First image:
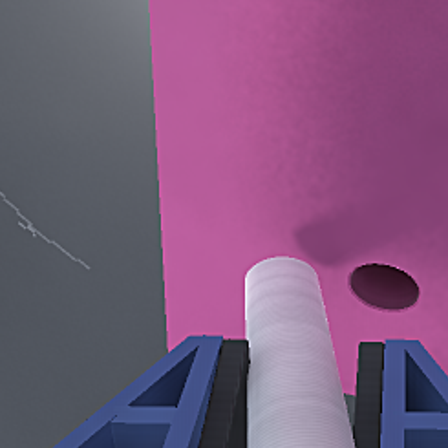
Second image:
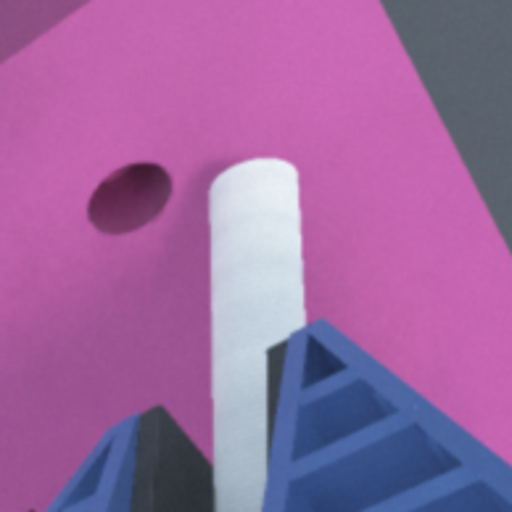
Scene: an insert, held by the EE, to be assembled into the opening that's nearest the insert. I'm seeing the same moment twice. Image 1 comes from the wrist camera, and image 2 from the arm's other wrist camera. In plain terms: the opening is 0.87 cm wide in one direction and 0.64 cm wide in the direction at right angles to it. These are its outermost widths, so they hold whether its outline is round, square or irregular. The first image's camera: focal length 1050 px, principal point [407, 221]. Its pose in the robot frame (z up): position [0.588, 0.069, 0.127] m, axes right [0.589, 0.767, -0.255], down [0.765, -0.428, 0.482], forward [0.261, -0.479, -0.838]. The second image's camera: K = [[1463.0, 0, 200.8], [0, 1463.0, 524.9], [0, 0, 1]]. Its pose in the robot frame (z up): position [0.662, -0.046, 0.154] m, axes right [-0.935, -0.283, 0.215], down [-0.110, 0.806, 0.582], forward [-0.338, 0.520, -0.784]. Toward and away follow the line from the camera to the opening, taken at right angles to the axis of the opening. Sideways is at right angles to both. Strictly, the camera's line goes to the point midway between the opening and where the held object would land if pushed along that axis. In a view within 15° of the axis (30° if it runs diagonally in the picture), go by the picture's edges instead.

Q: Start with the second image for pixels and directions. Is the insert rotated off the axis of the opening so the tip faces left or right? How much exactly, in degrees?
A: right, 20°
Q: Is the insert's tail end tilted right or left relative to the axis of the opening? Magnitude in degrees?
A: left, 20°
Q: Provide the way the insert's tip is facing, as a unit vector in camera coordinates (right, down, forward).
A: [-0.01, -0.88, 0.48]
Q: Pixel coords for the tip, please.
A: [253, 185]
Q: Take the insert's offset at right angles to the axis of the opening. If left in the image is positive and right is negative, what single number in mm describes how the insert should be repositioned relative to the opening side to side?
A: +10.7 mm
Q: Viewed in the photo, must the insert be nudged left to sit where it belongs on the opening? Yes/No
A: Yes
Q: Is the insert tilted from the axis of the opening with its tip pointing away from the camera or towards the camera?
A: towards
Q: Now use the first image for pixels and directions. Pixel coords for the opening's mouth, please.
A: [383, 288]
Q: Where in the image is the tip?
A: [281, 282]
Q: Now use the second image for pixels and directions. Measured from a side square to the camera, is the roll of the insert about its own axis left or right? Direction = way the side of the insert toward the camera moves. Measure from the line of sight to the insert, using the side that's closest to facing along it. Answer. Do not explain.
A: left
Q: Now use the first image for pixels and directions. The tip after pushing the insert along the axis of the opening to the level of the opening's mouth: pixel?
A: [301, 253]
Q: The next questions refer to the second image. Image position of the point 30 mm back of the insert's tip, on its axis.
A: [262, 467]
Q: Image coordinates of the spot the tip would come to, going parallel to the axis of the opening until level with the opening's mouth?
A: [236, 157]
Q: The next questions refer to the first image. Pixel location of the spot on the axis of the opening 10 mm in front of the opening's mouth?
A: [359, 335]
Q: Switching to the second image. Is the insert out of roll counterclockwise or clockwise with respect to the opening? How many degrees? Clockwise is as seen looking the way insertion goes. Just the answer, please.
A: counterclockwise, 3°
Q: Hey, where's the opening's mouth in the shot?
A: [130, 200]
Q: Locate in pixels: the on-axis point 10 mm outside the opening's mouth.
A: [149, 245]
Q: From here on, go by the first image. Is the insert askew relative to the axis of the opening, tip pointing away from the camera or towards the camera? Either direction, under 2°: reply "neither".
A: away
